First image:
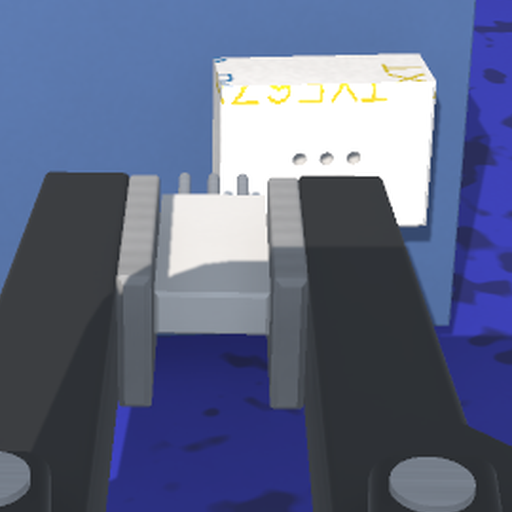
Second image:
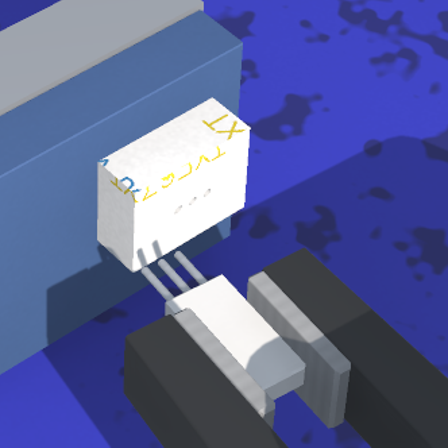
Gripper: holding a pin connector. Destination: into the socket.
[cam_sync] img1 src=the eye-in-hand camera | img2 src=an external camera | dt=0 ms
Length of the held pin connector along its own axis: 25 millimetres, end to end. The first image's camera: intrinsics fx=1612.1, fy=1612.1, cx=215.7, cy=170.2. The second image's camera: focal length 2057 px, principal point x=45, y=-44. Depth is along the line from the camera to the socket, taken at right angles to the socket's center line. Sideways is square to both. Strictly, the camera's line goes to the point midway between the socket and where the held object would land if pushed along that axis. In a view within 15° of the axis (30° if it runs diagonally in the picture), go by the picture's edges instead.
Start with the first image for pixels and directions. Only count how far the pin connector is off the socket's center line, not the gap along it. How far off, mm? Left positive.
10.3 mm

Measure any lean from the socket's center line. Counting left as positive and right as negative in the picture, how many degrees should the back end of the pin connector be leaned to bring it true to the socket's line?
-6°

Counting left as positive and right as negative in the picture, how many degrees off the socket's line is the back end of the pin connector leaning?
6°

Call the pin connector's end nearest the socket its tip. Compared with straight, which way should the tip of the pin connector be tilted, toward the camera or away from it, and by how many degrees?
Toward the camera, 2°

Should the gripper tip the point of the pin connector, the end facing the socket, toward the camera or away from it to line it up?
Toward the camera

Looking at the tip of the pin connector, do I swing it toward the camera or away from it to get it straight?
Toward

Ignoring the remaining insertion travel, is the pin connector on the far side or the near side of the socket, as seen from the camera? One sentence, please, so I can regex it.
It is on the near side.

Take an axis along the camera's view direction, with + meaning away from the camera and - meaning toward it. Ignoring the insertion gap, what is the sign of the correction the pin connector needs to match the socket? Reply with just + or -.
+

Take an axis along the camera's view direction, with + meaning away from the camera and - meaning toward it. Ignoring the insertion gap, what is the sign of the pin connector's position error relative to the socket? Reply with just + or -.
-
